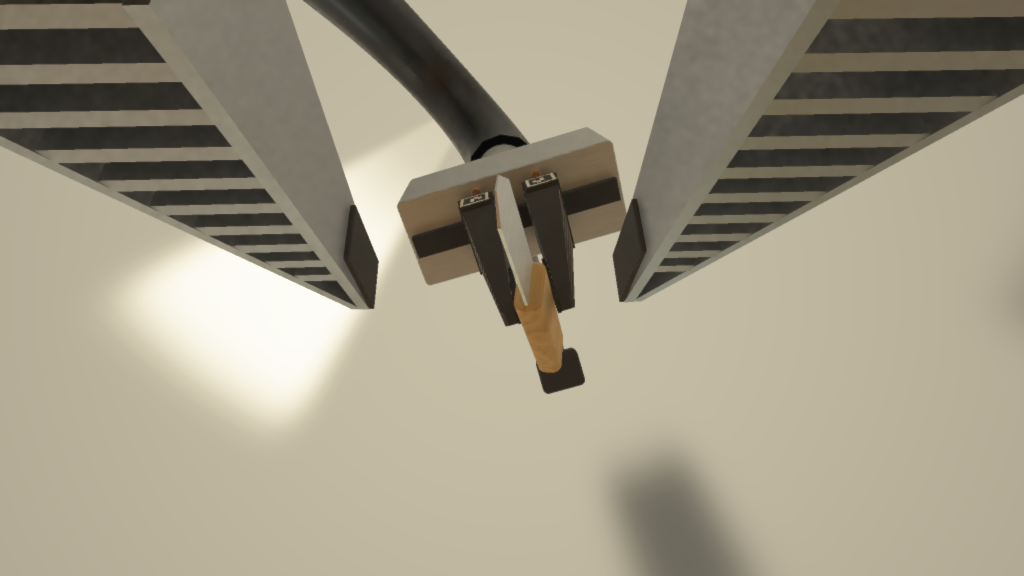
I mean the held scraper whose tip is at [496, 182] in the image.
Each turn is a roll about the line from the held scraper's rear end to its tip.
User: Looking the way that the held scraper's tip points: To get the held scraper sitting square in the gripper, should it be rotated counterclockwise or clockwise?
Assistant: Clockwise

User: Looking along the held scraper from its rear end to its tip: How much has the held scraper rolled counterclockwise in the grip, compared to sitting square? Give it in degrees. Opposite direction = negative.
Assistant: +18.4

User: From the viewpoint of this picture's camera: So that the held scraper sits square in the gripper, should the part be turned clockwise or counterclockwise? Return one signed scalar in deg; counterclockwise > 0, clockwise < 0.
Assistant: +18.4
